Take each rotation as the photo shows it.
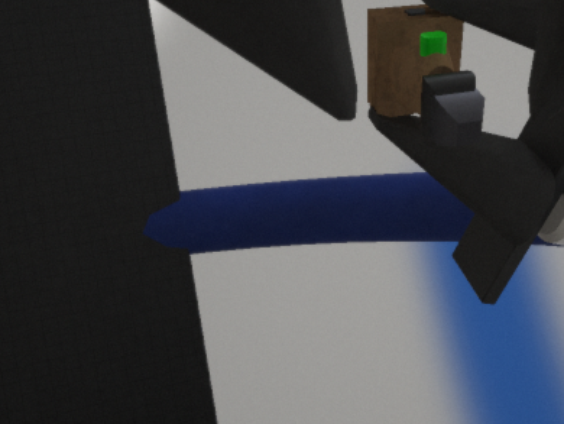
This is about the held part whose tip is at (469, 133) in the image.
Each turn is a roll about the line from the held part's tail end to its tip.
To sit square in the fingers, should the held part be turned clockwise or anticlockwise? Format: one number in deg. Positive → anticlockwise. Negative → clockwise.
-25
